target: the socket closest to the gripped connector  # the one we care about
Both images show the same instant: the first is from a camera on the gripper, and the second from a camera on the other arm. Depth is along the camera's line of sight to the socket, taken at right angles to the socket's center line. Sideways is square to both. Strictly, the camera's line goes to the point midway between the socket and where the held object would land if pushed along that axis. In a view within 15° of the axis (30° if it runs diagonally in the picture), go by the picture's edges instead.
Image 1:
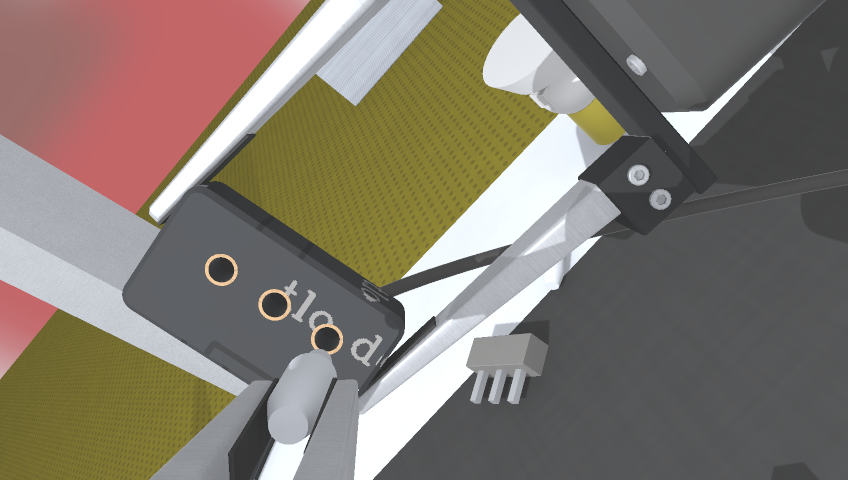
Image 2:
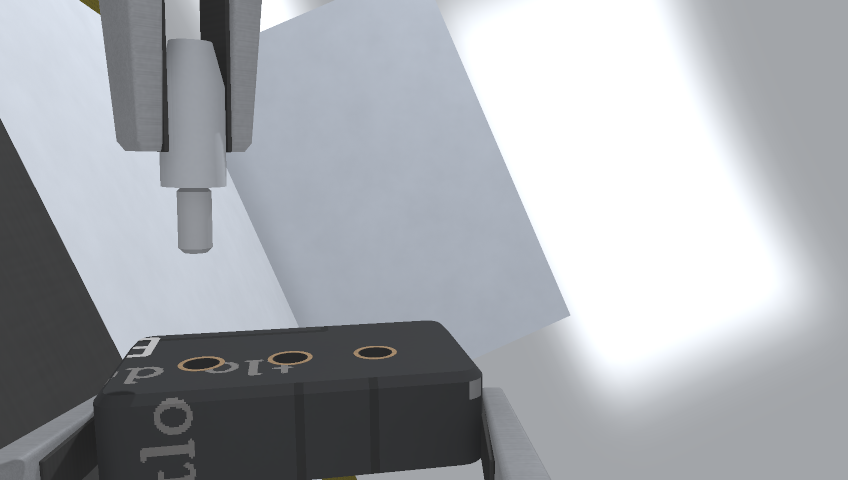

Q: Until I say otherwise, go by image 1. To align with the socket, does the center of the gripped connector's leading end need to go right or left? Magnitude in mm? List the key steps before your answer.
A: Tip at (319, 359), socket at (327, 339)
Gap along the axis ≈ 19.9 mm
Pushed straight in, it lands at (329, 333)
Its miss has a component of 0.4 px right
Scale that way ≈ 4.12 px/mm
Offset = 0.4 / 4.12 = 0.1 mm
=> Left, 0.1 mm

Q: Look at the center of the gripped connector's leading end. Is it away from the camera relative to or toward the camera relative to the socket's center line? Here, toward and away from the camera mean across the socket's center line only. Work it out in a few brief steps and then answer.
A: Image 1: tip at (319, 359), socket at (327, 339)
Image 2: tip at (195, 252), socket at (201, 363)
Let g be the gap along the axis, d the offset away from image 1's camera, and s the offset to the right in image 1
s ≈ 0.1 mm
In image 1 it looks 4.7 mm out along the axis: 0.32 g + 0.95 d = 4.7
In image 2 it looks 18.5 mm out along the axis: 0.95 g + 0.3 d - 0.03 s = 18.5
Solving: g = 20.0 mm, d = -1.8 mm
=> Toward

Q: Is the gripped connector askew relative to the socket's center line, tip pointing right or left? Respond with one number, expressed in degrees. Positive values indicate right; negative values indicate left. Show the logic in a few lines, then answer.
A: Tip at (319, 359)
30 mm back along its center line: (292, 415)
If it were straight, that would be at (298, 416)
The difference has a component of 5.1 px left
At about 5.78 px/mm, that's 5.1 / 5.78 = 0.9 mm
Its tail end leans asin(0.9 / 30) = 2° that way, so its tip points right
=> 2
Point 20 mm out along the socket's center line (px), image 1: (316, 366)
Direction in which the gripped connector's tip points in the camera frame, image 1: [0.01, -0.16, 0.99]
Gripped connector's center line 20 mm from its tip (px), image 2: (192, 130)
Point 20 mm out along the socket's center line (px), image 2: (195, 249)
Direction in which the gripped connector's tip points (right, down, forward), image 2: [-0.02, 0.99, 0.13]
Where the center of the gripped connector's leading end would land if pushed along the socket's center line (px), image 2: (202, 366)
